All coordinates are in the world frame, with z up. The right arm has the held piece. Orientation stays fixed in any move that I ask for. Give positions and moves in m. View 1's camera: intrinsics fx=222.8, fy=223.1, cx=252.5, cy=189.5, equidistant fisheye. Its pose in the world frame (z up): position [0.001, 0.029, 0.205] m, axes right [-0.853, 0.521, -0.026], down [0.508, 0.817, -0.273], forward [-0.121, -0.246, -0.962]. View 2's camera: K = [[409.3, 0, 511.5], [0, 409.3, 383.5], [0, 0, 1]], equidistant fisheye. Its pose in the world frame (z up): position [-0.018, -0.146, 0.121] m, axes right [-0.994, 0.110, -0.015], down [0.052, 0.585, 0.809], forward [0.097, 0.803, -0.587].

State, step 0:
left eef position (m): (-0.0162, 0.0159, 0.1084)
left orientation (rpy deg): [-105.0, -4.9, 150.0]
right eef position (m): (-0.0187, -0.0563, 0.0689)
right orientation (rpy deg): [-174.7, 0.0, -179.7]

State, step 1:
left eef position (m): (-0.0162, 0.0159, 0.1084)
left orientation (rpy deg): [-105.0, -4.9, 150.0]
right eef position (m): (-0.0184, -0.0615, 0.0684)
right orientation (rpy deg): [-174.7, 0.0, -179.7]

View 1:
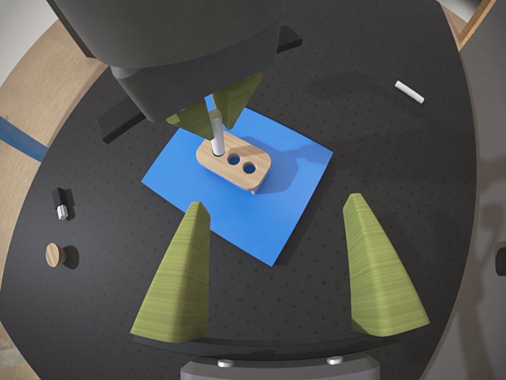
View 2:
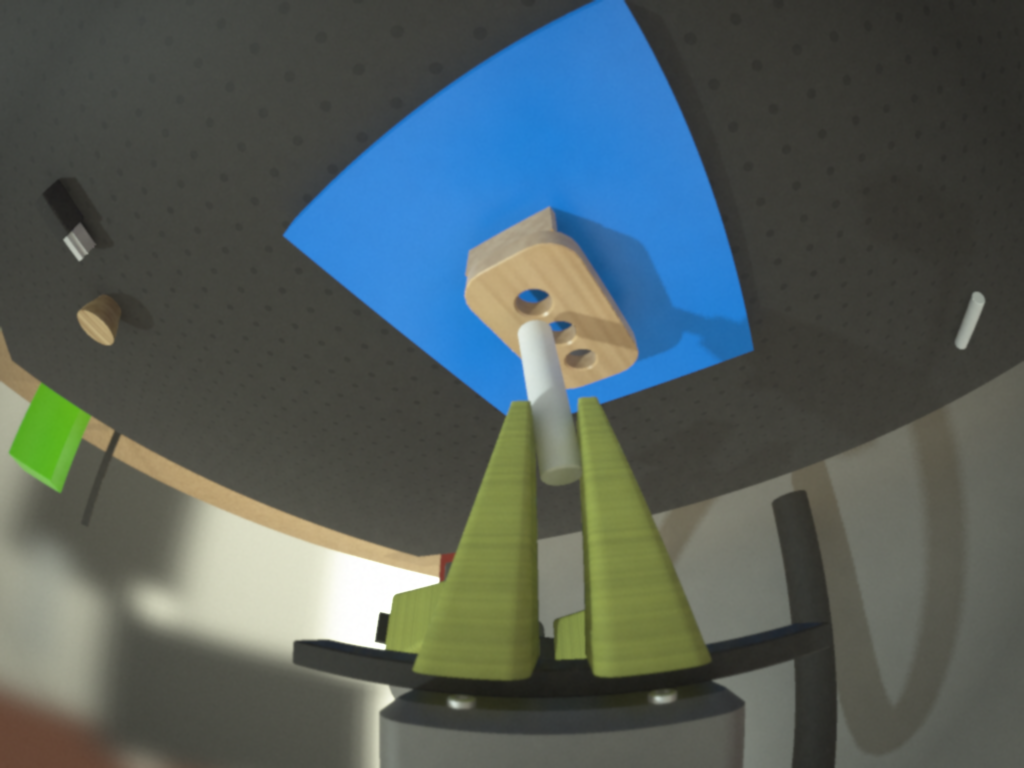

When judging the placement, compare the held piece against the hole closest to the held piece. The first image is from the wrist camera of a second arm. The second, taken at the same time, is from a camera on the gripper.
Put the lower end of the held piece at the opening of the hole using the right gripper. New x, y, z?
(-0.0187, -0.0655, 0.0608)
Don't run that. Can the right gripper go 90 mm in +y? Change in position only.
(0.0000, 0.0900, 0.0000)
